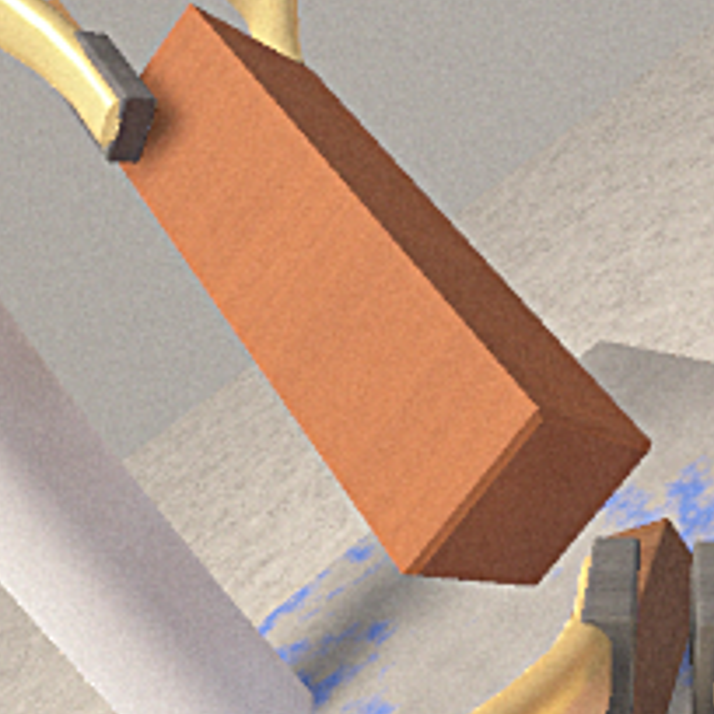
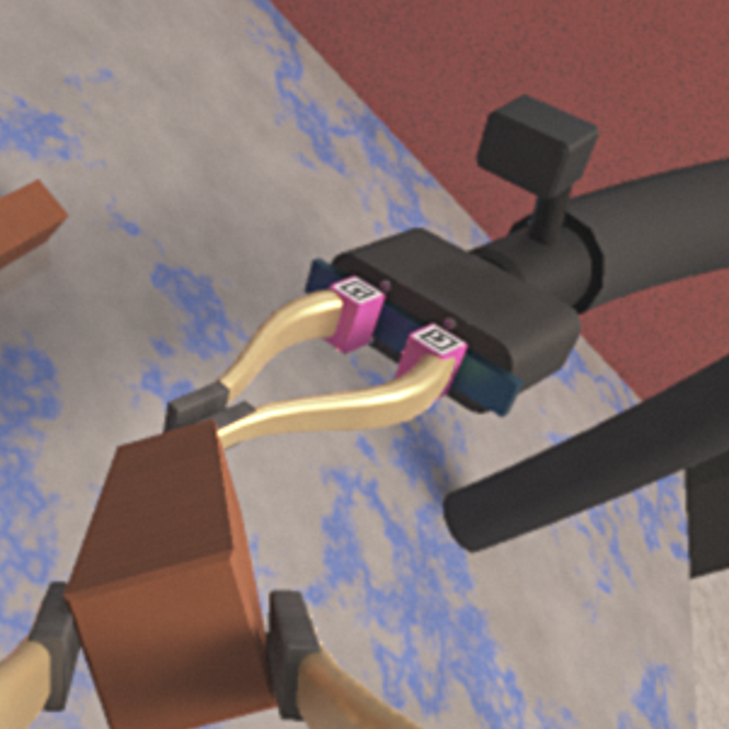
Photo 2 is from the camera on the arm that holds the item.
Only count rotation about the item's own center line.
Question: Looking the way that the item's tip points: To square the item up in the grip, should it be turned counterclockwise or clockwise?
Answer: clockwise

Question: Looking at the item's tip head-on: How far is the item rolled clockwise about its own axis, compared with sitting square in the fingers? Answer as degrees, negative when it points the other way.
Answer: +19

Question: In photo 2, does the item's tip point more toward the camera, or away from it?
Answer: away
